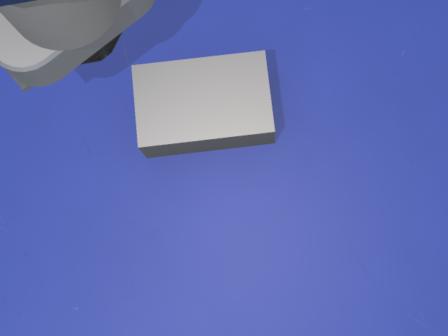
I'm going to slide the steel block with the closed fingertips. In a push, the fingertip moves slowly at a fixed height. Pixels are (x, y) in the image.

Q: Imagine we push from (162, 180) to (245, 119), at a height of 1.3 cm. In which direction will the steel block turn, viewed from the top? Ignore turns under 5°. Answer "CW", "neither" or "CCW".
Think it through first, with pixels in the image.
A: In the image, it goes mostly right.
The center of mass is at (204, 105).
The push's line passes below the center of mass.
Pushing right, below the center of mass, turns it counterclockwise.
Answer: CCW
